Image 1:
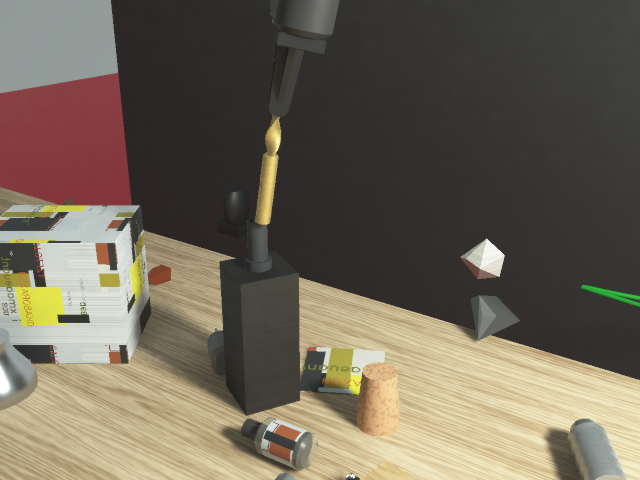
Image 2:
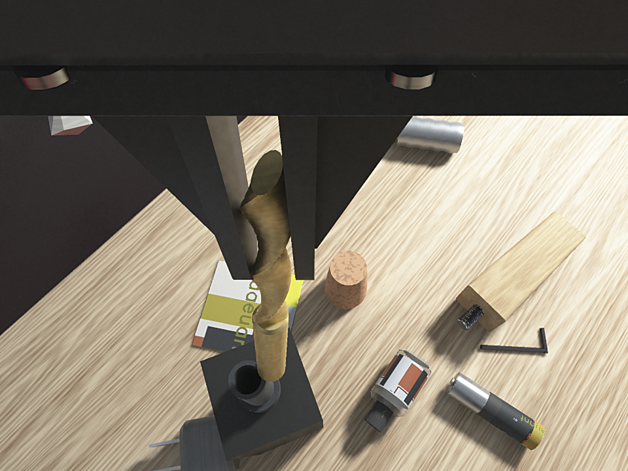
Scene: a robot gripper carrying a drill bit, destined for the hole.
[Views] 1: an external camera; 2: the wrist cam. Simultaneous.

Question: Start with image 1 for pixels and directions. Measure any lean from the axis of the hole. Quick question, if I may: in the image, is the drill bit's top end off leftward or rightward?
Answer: It is off 8° rightward.

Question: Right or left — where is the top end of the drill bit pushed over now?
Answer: It is pushed over to the right.

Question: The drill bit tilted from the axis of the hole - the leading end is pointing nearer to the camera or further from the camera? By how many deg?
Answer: 5° further

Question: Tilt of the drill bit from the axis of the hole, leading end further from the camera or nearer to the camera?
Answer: further

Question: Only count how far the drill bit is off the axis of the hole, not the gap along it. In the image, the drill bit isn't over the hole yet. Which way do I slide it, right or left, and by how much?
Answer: Left, 3 mm

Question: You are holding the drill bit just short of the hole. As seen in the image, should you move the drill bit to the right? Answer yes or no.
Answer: No

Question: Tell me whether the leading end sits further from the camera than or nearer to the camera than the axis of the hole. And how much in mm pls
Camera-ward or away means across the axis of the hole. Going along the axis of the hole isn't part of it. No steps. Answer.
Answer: 8 mm nearer

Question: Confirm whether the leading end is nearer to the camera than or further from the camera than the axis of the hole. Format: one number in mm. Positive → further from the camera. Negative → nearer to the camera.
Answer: -8
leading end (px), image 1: (262, 222)
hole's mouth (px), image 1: (256, 220)
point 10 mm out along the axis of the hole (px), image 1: (256, 204)
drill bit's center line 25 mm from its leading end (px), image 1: (267, 183)
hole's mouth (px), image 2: (247, 379)
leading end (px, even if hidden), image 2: (271, 368)
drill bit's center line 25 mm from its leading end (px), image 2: (270, 341)
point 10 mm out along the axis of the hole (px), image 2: (241, 375)
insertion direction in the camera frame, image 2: [0.01, 0.42, 0.91]
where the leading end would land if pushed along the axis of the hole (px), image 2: (271, 369)
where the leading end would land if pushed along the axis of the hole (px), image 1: (262, 224)
